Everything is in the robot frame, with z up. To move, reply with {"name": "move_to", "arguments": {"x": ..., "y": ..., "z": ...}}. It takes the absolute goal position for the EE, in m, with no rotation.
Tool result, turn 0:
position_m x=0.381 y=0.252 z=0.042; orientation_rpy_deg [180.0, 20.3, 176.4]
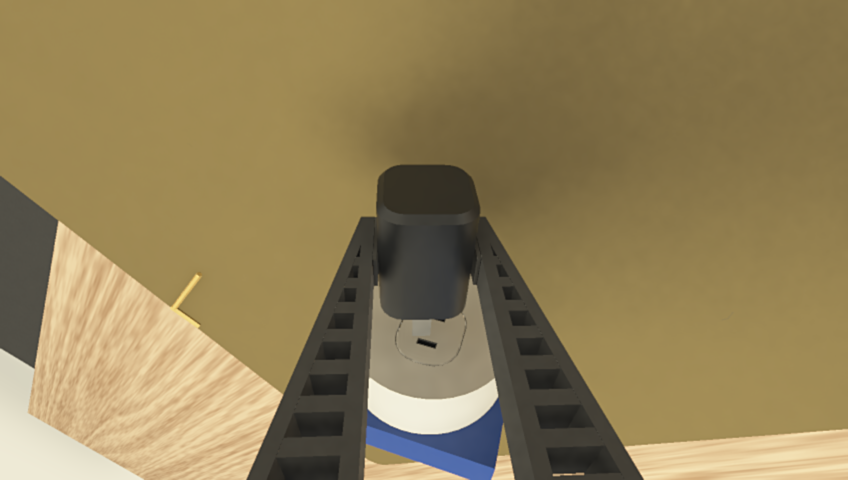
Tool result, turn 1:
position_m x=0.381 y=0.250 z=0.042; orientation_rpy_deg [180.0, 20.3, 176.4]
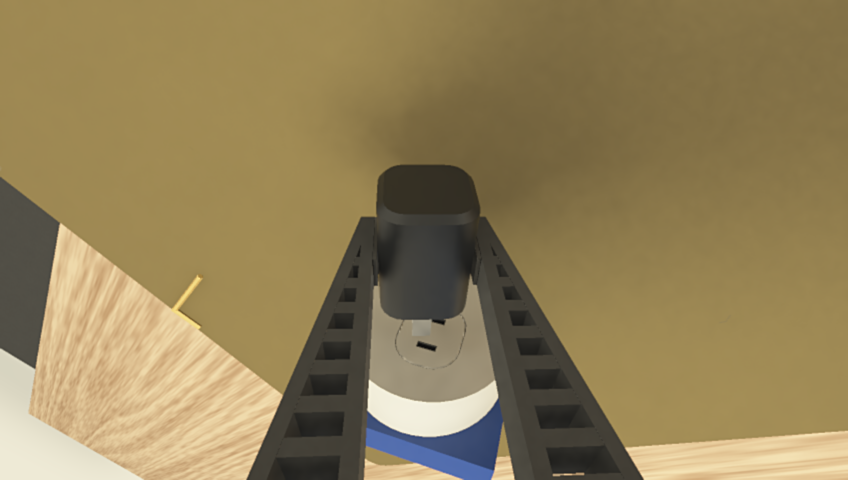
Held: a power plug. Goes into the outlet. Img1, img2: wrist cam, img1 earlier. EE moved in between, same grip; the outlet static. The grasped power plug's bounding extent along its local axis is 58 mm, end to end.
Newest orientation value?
[180.0, 20.3, 176.4]

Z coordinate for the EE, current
0.042

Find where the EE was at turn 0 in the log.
x=0.381 y=0.252 z=0.042
